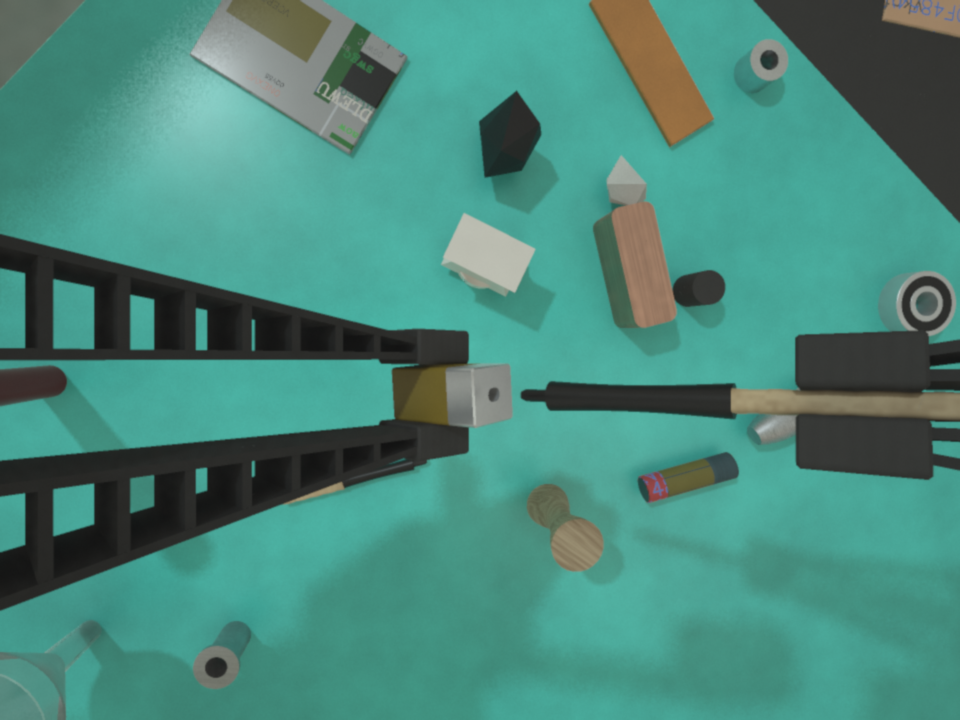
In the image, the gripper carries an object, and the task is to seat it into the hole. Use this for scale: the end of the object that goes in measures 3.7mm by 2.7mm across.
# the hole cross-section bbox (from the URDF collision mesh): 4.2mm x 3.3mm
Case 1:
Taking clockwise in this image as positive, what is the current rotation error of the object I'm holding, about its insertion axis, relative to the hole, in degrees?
+12°
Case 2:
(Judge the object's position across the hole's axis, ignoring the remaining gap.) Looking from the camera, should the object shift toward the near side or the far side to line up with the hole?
Near side
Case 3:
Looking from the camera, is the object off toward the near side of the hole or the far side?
Far side
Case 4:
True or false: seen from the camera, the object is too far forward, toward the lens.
False
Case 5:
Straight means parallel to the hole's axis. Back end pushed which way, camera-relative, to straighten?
Toward the camera.
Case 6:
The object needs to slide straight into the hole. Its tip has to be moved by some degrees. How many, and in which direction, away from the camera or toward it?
5 degrees, away from the camera.
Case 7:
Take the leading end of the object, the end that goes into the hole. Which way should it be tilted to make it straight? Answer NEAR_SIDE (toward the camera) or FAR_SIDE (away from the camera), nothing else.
FAR_SIDE
